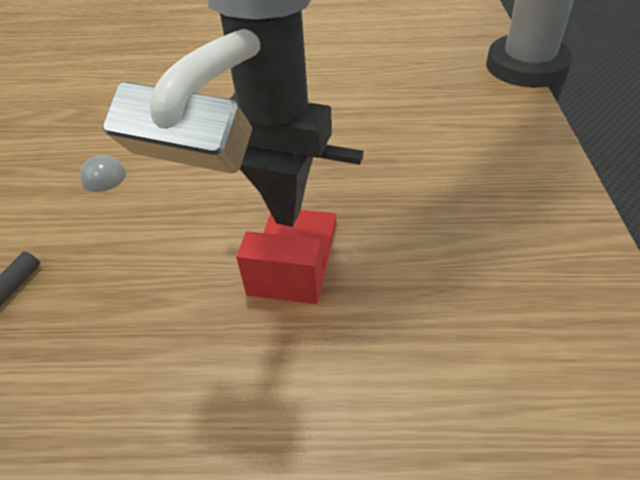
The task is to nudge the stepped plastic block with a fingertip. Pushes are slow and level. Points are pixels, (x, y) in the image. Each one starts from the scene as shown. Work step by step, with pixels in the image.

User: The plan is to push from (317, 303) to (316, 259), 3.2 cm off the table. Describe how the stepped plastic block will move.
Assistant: Center of mass: (288, 257)
Looking along the push, its line passes 2.2 cm right of the center of mass.
Pushing on the right turns it counterclockwise.
Answer: It slides, and turns counterclockwise by about 20° (seen from above).

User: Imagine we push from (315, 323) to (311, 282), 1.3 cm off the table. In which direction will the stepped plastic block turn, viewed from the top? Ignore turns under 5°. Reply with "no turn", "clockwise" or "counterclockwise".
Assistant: Center of mass: (288, 257)
Looking along the push, its line passes 1.6 cm right of the center of mass.
Pushing on the right turns it counterclockwise.
Answer: counterclockwise

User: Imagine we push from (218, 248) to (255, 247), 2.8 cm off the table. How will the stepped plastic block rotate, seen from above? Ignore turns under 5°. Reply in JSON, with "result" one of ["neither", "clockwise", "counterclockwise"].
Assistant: Center of mass: (288, 257)
The line of the push goes through the center of mass.
That leaves almost no lever to turn it.
Answer: {"result": "neither"}
